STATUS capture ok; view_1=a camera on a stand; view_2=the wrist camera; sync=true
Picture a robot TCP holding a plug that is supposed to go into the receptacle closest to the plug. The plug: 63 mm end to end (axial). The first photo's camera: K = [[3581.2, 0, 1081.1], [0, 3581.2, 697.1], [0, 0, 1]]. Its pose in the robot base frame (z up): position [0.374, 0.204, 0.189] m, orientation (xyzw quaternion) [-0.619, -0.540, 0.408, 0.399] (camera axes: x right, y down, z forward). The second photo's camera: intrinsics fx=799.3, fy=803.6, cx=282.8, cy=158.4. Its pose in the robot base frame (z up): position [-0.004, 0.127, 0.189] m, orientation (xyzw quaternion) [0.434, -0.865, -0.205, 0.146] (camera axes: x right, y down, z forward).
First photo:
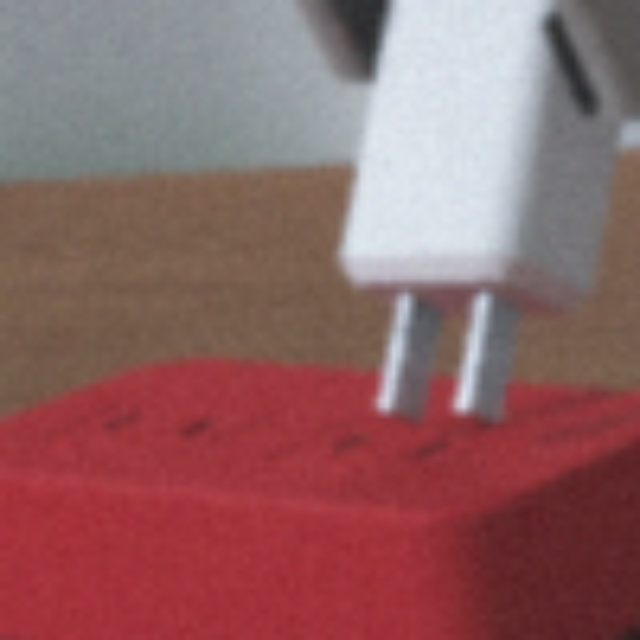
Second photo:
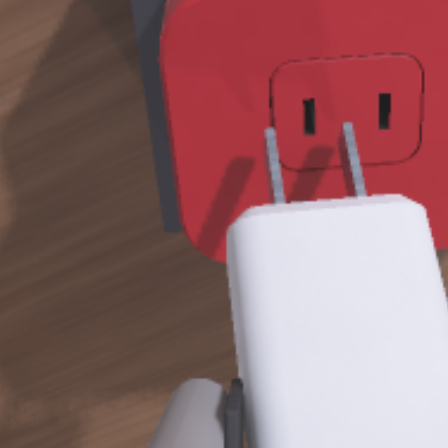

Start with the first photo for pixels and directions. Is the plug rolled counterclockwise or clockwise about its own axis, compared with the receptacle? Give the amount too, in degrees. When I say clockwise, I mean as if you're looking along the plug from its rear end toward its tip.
4° clockwise
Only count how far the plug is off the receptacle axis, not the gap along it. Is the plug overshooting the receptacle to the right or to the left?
right
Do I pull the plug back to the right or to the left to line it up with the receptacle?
left
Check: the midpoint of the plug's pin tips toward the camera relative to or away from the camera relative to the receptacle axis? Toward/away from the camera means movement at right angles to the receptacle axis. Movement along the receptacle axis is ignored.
toward
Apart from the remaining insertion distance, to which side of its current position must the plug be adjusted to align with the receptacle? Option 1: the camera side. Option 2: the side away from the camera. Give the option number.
2
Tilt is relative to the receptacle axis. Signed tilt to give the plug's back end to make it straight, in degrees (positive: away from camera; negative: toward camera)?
-28°
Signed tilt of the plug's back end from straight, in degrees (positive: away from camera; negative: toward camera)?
+28°
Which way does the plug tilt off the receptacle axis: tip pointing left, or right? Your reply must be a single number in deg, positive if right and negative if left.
-18
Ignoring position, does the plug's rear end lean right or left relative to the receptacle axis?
right
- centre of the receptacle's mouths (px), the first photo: [390, 445]
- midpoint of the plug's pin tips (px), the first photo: [439, 419]
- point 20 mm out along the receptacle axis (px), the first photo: [368, 289]
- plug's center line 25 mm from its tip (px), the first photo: [475, 227]
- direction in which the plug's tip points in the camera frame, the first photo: [-0.15, 0.97, -0.17]
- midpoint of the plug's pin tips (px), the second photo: [306, 133]
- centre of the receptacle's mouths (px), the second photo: [347, 114]
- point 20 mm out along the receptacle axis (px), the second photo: [366, 173]
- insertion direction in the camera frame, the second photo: [-0.07, -0.48, 0.87]
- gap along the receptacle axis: 3.6 mm
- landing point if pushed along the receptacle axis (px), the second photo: [304, 123]
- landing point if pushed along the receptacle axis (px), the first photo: [443, 447]
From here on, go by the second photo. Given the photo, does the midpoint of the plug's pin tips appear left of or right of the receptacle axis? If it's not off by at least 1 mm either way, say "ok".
left
